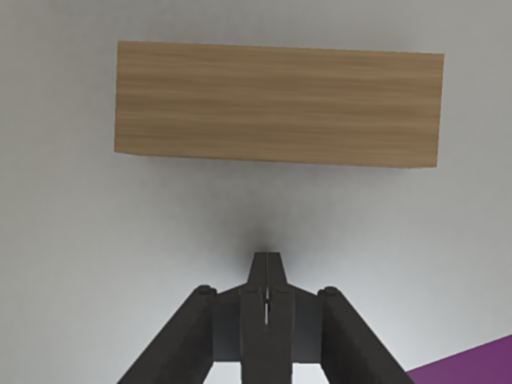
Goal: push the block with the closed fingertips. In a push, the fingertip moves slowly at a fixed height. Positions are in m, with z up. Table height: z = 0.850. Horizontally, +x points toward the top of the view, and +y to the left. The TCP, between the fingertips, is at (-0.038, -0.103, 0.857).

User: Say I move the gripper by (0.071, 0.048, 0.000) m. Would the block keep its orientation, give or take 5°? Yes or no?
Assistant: No

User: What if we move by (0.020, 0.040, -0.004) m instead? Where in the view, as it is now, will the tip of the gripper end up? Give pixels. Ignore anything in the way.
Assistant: (173, 227)

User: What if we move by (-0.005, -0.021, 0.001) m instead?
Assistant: (319, 288)
